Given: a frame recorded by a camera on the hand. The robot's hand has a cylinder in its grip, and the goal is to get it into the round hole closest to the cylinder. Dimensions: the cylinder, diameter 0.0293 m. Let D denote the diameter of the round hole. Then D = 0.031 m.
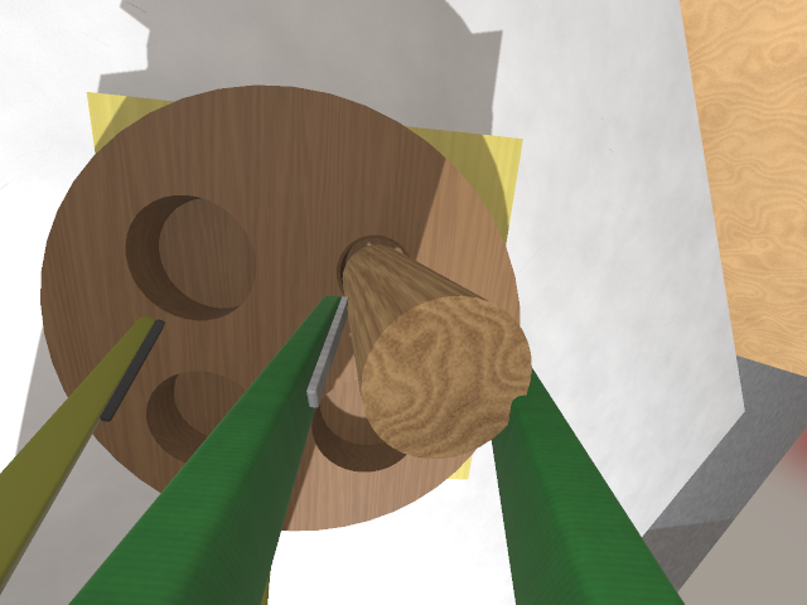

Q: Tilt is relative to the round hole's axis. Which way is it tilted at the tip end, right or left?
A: left

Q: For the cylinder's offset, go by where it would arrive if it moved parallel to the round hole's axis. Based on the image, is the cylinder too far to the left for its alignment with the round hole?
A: No

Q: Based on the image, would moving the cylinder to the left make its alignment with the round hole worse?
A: No

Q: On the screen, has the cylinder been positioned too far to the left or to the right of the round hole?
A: It has been positioned too far to the right.

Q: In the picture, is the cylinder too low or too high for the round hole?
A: It's too low in the picture.

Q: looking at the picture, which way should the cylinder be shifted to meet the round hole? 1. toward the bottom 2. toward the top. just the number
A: 2
